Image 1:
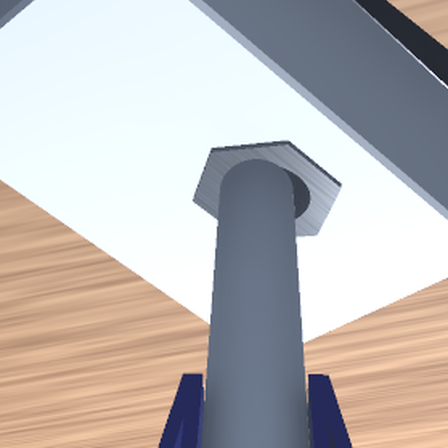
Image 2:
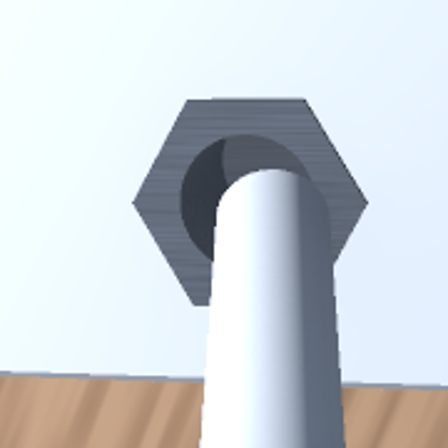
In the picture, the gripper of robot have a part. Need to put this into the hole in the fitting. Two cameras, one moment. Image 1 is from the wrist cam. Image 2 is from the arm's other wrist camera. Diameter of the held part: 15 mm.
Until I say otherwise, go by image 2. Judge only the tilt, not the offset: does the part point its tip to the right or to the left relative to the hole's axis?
left

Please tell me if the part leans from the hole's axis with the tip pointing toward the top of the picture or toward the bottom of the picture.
up

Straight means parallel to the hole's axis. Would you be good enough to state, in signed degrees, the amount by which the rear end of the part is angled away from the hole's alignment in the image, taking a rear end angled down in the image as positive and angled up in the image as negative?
+17°

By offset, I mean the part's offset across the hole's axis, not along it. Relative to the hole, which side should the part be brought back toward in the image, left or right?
Left

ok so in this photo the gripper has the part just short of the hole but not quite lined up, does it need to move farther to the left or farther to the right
farther to the left

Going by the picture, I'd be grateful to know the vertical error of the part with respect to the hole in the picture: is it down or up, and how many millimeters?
Down, 1.4 mm

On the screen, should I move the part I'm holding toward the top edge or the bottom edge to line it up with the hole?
top
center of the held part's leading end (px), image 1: [256, 191]
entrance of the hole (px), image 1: [265, 195]
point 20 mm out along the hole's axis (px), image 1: [255, 274]
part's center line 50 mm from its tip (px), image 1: [255, 357]
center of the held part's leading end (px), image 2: [273, 220]
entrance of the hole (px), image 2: [247, 203]
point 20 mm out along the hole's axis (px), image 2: [216, 241]
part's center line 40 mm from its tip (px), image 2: [273, 414]
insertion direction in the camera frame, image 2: [0.19, -0.03, 0.98]
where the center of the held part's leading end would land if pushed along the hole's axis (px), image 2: [276, 215]
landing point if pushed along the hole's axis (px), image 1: [257, 182]
